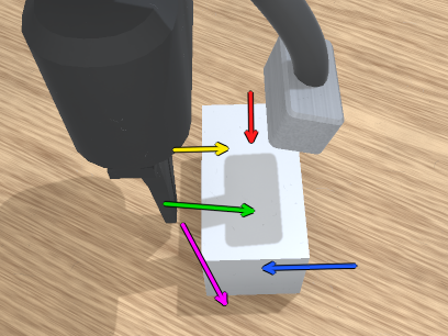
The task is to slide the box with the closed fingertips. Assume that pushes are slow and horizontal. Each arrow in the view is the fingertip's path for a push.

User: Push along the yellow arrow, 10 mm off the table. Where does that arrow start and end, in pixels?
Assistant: From (174, 149) to (226, 148)

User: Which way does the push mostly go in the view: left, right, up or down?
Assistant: right

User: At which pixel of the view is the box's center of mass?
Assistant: (250, 198)

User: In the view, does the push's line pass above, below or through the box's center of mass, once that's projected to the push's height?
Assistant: Above it

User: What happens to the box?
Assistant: It slides, and turns clockwise by about 15° (seen from above).
